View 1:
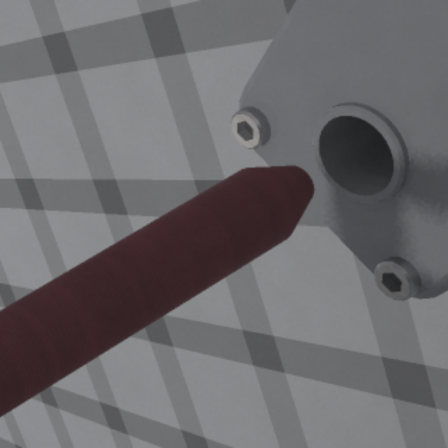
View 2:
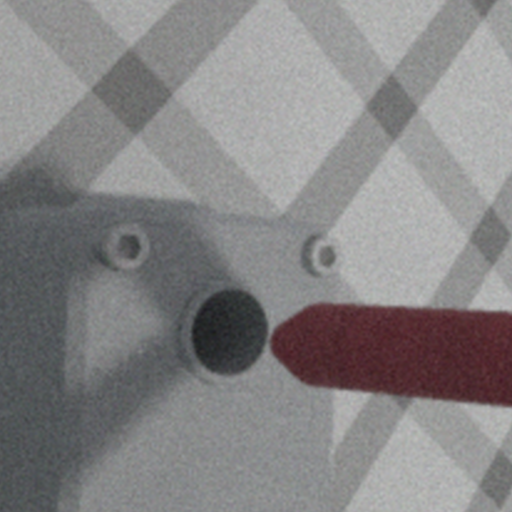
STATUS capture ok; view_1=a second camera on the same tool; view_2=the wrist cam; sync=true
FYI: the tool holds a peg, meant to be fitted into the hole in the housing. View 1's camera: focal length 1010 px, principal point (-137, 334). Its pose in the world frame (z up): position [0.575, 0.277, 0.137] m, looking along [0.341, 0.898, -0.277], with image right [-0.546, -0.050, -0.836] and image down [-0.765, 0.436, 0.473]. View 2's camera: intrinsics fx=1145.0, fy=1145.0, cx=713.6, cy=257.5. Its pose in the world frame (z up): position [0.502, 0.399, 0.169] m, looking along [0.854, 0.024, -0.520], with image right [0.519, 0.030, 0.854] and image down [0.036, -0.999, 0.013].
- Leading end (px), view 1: (297, 183)
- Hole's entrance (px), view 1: (354, 156)
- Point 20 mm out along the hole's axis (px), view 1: (251, 218)
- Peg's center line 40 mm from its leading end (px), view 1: (71, 320)
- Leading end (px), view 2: (286, 342)
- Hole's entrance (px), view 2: (231, 332)
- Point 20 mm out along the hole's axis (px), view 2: (327, 339)
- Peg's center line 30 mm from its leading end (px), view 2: (448, 354)
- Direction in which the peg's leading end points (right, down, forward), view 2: [-0.85, -0.01, 0.52]
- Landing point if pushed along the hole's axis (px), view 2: (234, 338)
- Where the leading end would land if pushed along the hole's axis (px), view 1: (354, 149)
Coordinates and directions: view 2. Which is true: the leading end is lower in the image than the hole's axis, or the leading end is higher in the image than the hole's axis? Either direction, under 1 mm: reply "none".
none
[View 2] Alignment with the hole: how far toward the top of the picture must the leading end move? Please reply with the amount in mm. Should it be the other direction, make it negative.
+0.7
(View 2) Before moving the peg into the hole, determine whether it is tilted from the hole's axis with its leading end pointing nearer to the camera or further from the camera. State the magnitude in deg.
0.0°
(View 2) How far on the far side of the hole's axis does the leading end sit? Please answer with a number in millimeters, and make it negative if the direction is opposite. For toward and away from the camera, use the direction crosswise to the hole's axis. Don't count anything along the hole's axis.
+0.7
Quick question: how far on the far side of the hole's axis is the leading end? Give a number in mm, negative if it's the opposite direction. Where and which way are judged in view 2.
+0.7
